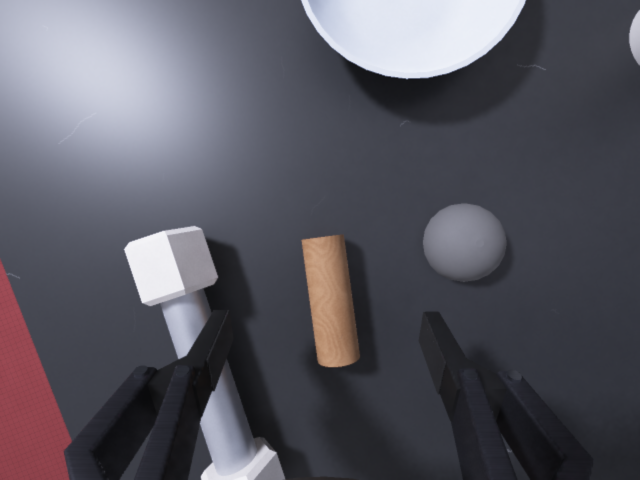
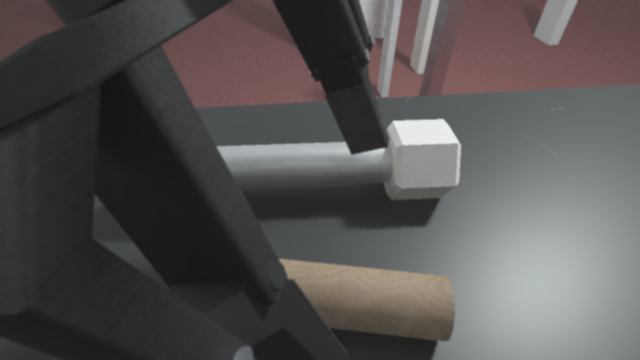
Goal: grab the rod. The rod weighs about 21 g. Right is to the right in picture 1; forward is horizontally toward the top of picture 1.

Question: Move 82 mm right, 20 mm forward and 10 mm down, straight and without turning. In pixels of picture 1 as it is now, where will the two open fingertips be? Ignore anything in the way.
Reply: (401, 279) and (582, 280)

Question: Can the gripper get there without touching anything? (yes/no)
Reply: yes

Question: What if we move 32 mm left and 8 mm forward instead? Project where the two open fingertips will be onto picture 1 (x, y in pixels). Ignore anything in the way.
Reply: (163, 307) and (351, 308)

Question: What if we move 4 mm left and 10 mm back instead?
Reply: (223, 346) and (412, 348)

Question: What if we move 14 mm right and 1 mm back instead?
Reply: (260, 326) and (449, 327)

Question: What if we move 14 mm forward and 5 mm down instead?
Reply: (234, 293) and (417, 294)

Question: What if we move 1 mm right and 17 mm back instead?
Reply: (234, 359) and (423, 361)
